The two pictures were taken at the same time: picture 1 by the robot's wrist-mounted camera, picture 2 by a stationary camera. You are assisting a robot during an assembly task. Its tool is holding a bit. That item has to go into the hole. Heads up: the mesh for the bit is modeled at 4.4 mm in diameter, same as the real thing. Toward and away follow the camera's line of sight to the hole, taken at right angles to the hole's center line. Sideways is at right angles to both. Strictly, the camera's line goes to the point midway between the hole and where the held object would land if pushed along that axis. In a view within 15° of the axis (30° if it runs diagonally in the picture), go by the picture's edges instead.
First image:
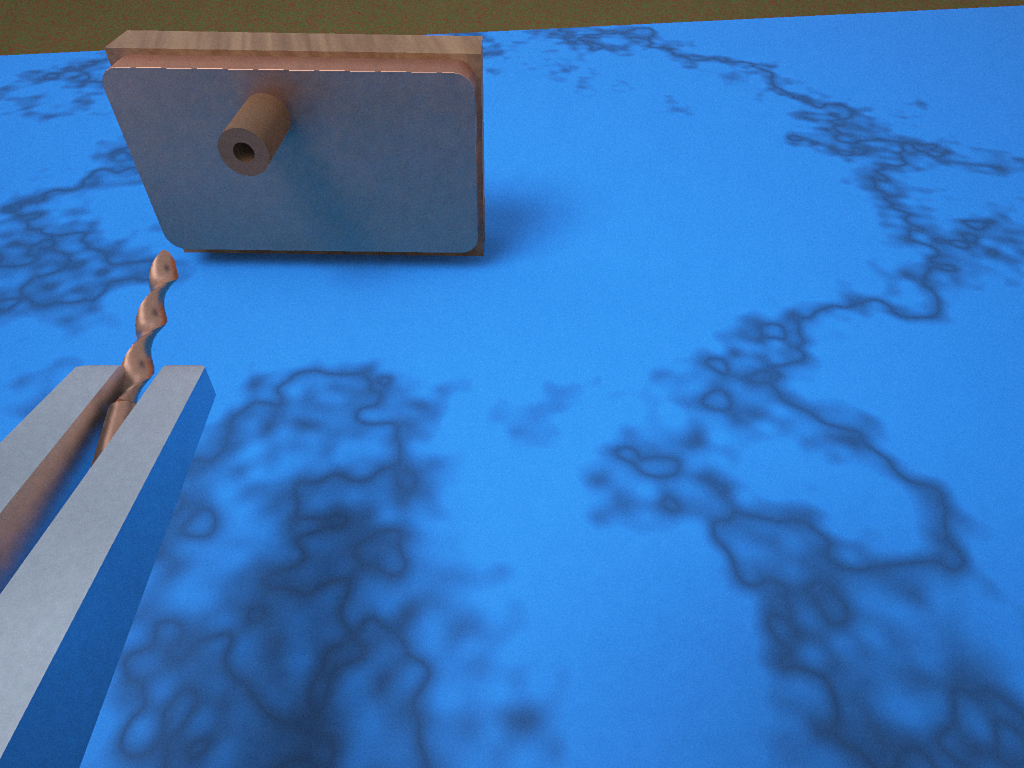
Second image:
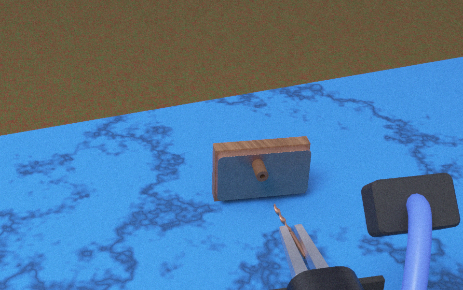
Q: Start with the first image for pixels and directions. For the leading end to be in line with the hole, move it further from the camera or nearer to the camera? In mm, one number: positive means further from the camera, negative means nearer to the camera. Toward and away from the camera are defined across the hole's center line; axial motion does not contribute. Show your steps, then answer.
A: The first image: leading end at (168, 259), hole at (243, 152)
The second image: leading end at (274, 205), hole at (262, 176)
Let g be the gap along the axis, d the offset away from the first image's camera, and s the offset to the right in the first image
s ≈ -0.7 mm
In the first image it looks 22.6 mm out along the axis: 0.53 g + 0.85 d = 22.6
In the second image it looks 0.4 mm across the axis (right is positive): -0.88 d + 0.47 s = 0.4
Solving: g = 44.0 mm, d = -0.8 mm
So: 0.8

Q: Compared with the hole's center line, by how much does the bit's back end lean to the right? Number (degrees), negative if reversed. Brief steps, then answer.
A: Leading end at (168, 259)
30 mm back along its center line: (131, 391)
If it were straight, that would be at (88, 381)
The difference has a component of 42.6 px to the right
At about 8.03 px/mm, that's 42.6 / 8.03 = 5.3 mm
Its back end leans asin(5.3 / 30) = 10° that way, so its leading end points to the left
So: 10
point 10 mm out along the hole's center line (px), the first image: (229, 173)
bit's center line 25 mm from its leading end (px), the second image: (286, 226)
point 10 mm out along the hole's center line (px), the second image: (265, 183)
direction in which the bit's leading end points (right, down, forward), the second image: [-0.34, -0.58, 0.74]
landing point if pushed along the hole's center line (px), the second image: (262, 175)
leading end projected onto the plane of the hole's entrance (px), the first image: (242, 147)
